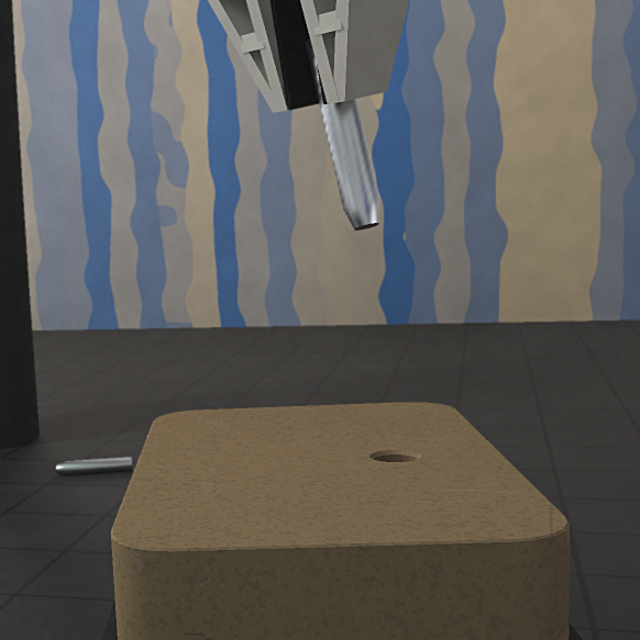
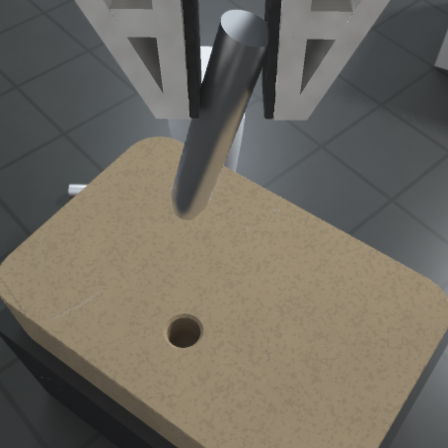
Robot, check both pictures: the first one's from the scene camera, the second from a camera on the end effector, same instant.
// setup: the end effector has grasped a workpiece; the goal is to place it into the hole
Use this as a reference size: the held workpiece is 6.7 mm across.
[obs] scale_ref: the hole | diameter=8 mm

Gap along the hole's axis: 42 mm
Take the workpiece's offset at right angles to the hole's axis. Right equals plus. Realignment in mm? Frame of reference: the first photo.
4 mm
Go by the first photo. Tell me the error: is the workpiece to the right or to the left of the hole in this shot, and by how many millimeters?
To the left, 4 millimeters
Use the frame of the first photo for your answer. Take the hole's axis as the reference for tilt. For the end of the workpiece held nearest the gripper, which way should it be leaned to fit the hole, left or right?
right
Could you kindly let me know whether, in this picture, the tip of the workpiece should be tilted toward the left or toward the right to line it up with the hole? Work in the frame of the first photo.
The tip should be tilted toward the left.
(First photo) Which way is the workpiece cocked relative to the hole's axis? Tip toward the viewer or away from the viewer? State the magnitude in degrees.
12 degrees toward
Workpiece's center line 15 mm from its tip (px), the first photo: (348, 146)
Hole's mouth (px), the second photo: (183, 331)
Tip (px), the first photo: (366, 226)
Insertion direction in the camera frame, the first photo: [0.05, 0.99, 0.16]
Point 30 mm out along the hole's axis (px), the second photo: (171, 260)
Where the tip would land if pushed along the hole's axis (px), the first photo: (371, 455)
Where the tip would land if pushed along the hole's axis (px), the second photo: (198, 321)
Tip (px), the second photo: (185, 209)
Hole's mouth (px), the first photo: (395, 455)
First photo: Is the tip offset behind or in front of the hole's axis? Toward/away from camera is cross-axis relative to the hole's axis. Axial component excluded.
Behind
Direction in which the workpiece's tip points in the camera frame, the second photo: [-0.30, 0.49, 0.82]
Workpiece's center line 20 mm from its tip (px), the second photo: (215, 122)
